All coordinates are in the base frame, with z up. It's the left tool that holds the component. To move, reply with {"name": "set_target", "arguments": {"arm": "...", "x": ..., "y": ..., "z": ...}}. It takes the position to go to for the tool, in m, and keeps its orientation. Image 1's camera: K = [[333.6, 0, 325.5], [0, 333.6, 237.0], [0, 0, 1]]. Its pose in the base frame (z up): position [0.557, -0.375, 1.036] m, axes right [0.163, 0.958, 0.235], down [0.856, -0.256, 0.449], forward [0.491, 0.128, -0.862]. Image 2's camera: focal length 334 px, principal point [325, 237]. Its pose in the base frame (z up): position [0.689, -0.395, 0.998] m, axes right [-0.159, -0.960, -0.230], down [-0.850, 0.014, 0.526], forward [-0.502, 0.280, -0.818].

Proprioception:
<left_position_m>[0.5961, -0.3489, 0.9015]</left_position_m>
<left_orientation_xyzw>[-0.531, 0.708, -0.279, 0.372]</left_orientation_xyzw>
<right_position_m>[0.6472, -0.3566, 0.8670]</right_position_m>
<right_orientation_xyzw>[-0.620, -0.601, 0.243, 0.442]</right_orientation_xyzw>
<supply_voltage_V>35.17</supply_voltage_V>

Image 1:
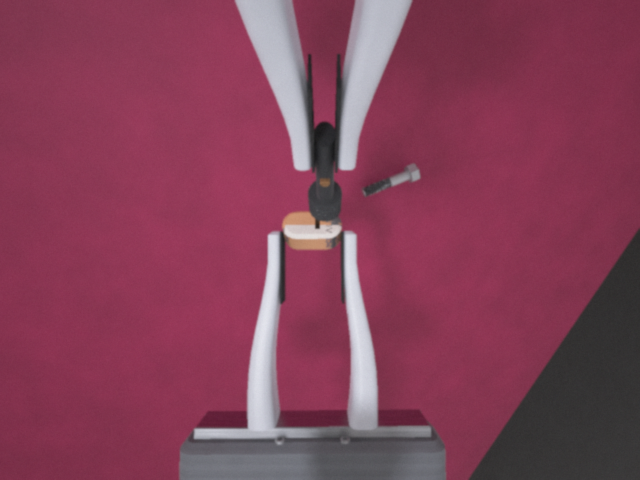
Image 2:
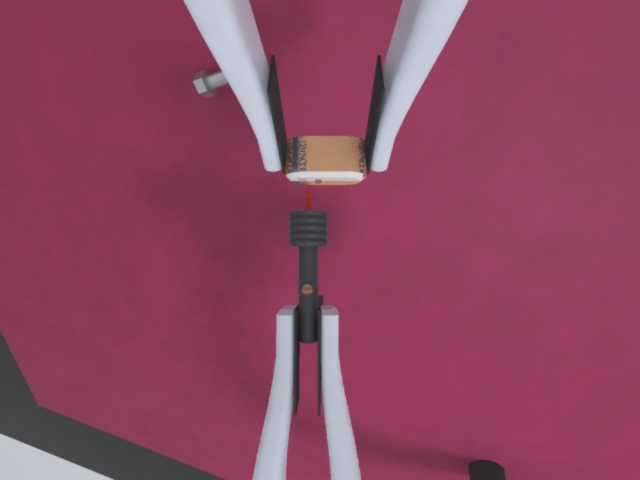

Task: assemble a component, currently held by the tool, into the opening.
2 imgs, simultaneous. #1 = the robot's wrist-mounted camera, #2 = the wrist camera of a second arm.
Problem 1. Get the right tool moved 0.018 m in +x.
{"name": "set_target", "arguments": {"arm": "right", "x": 0.6652, "y": -0.3566, "z": 0.8670}}
